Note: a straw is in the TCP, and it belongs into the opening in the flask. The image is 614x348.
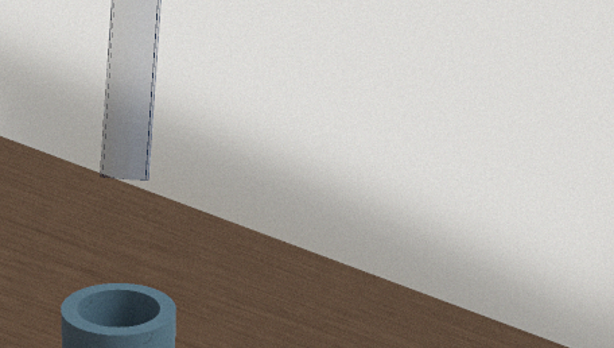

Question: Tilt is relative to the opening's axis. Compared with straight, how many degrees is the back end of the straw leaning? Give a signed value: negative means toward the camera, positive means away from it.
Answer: +17.5°

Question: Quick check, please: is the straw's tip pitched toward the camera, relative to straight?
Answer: Yes

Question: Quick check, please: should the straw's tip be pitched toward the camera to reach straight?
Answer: No

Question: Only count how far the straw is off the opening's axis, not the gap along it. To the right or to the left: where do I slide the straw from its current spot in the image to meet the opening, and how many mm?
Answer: To the left, 0.8 mm

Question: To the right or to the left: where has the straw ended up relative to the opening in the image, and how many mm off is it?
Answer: To the right, 0.8 mm

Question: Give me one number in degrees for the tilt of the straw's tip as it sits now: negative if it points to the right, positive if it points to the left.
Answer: +3.8°

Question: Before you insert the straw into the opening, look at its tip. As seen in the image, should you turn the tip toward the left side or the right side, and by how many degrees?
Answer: The right side, 3.8 degrees

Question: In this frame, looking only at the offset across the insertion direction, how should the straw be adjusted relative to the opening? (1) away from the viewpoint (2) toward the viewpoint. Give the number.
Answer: 2

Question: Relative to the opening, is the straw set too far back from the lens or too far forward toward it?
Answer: Too far back from the lens, 9.9 mm.

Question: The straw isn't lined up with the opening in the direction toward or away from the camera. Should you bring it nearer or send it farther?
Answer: Nearer
